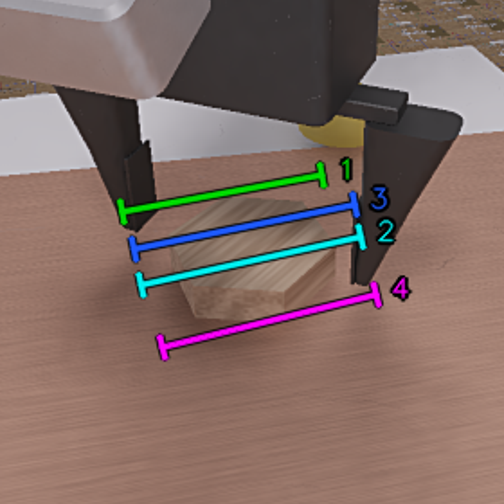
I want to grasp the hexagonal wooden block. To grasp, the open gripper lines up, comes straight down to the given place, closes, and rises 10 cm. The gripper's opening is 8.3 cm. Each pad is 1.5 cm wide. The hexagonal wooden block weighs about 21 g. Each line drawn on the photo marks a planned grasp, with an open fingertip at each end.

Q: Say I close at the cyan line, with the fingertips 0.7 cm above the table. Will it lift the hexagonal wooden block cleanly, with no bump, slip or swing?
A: Yes.
